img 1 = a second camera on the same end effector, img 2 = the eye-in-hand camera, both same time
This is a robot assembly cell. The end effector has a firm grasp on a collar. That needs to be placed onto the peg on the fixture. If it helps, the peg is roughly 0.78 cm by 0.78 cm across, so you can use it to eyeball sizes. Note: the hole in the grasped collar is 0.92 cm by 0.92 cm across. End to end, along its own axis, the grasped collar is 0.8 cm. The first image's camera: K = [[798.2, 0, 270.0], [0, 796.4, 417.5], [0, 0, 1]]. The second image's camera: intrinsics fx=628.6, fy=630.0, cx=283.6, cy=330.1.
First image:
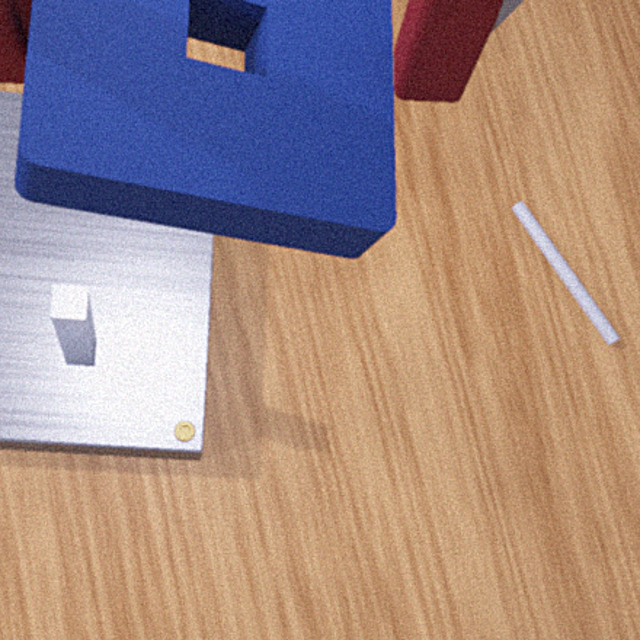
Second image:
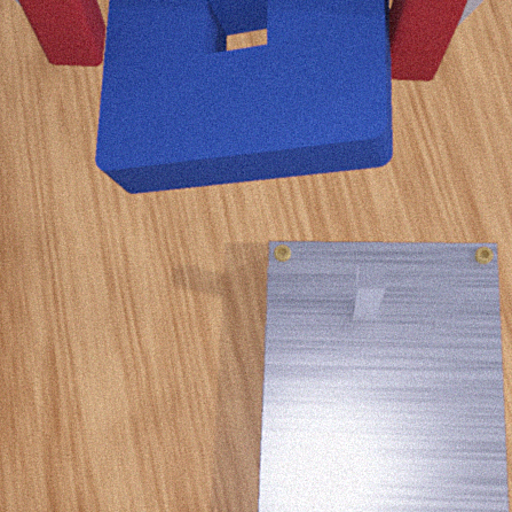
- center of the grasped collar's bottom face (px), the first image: x=207, y=76
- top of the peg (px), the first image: x=69, y=301
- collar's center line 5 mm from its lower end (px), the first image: x=219, y=49
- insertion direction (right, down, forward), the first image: [-0.15, 0.22, 0.96]
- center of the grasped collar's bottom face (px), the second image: x=254, y=57
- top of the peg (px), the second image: x=371, y=275
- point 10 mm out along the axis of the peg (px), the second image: x=374, y=264
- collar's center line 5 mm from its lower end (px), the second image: x=243, y=35
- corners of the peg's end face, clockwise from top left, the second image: x=358, y=262, x=385, y=263, x=385, y=288, x=358, y=288
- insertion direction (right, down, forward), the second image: [0.06, 0.22, 0.97]
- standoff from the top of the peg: 93.7 mm
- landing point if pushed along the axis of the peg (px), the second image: x=287, y=259
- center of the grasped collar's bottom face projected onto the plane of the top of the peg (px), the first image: x=177, y=329

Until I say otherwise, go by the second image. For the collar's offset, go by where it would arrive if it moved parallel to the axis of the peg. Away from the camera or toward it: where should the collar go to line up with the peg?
Toward it

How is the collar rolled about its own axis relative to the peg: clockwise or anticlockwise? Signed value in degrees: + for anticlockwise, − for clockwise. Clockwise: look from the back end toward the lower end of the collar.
1

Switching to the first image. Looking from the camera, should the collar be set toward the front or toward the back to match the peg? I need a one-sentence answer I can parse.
It should be set toward the back.

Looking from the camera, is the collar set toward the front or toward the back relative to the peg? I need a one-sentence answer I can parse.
It is set toward the front.

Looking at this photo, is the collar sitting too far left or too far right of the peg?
It's sitting too far right.

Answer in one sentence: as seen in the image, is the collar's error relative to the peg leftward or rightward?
Its error is rightward.
